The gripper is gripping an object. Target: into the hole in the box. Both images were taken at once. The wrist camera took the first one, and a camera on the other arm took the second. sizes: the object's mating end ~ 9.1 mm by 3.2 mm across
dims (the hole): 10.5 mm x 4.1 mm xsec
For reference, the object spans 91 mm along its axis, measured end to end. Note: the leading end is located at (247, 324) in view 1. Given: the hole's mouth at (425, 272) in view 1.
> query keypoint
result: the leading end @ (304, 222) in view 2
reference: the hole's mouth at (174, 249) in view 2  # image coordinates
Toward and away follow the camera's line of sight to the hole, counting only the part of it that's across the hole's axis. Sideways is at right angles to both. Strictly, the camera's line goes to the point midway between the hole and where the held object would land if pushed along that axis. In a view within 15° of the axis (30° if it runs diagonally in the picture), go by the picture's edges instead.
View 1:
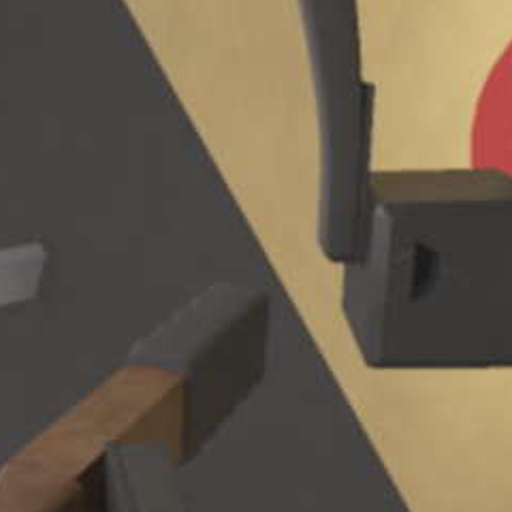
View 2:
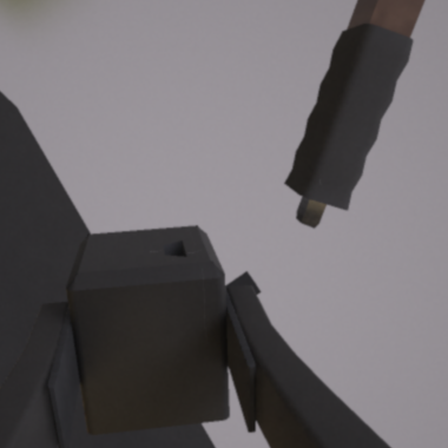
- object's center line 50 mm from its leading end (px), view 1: (121, 443)
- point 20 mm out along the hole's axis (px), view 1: (454, 308)
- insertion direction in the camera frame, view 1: [0.12, -0.40, 0.91]
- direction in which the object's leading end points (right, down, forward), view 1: [0.45, -0.38, 0.81]
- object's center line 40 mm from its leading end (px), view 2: (377, 30)
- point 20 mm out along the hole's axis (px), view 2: (167, 145)
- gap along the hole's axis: 1 mm
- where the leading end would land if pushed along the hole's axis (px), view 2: (304, 225)
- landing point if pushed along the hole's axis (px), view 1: (246, 322)
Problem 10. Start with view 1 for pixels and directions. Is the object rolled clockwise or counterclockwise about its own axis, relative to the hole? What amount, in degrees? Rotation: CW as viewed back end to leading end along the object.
clockwise, 3°
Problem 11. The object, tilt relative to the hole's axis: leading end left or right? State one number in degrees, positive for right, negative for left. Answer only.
19
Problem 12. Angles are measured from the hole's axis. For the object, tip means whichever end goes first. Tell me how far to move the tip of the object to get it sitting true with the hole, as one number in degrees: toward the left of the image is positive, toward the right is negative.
19°
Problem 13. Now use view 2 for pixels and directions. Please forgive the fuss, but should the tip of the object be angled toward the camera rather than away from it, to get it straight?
No
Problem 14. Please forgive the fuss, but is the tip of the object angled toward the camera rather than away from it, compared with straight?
Yes
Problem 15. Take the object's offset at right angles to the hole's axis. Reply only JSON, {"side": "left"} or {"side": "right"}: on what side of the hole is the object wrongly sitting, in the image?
{"side": "right"}
